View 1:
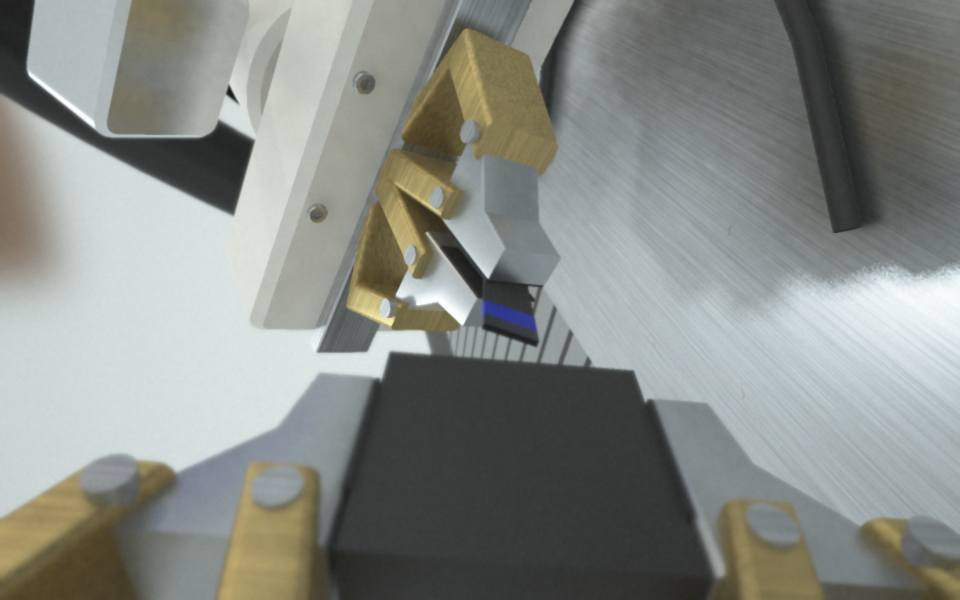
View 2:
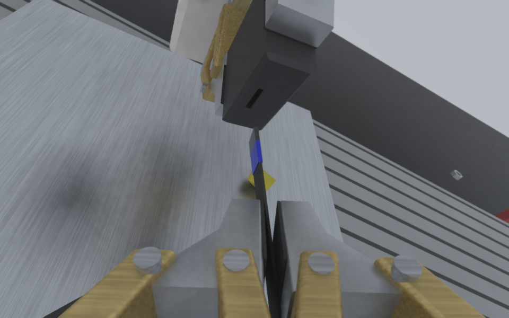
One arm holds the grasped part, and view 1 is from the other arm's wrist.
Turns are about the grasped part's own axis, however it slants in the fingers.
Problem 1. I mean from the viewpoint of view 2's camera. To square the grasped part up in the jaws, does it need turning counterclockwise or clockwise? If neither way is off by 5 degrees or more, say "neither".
Counterclockwise
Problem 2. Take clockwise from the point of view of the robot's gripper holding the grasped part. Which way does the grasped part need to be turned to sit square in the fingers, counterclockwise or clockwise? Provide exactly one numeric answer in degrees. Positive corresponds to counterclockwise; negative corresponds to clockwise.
6
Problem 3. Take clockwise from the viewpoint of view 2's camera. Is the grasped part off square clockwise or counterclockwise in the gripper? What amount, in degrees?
Clockwise, 6 degrees
